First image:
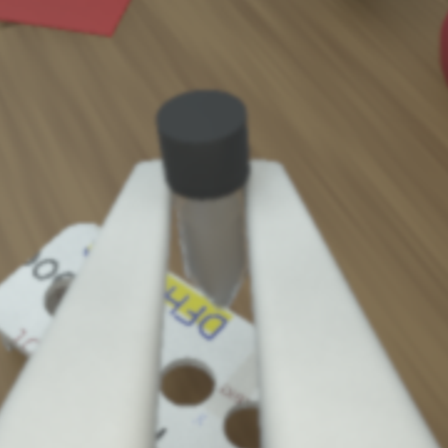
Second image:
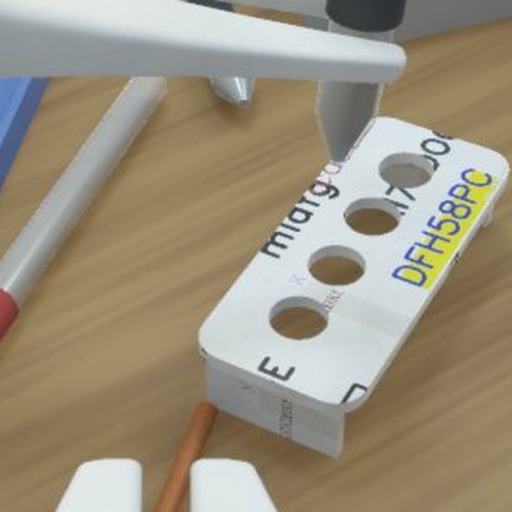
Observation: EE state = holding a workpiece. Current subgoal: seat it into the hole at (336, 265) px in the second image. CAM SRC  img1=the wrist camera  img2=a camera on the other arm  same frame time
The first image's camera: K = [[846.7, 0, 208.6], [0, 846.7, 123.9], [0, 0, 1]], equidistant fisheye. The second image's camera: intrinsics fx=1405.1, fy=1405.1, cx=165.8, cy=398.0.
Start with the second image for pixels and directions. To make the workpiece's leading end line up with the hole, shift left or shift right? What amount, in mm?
Right, 1.3 mm
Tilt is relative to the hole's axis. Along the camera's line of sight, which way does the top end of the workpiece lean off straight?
Away from the camera
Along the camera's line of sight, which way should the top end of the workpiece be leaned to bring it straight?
Toward the camera
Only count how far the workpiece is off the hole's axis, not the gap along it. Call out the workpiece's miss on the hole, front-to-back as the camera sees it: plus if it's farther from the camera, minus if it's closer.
-7.2 mm
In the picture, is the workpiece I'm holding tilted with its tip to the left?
Yes
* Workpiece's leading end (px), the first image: [221, 305]
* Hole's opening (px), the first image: [187, 382]
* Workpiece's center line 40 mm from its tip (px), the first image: [203, 139]
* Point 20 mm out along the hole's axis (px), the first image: [187, 335]
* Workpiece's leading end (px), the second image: [336, 162]
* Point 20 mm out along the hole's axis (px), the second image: [340, 198]
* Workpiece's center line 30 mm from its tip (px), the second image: [361, 28]
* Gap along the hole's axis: 36.0 mm
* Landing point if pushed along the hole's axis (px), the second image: [329, 287]
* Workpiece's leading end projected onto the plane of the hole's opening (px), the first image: [216, 393]
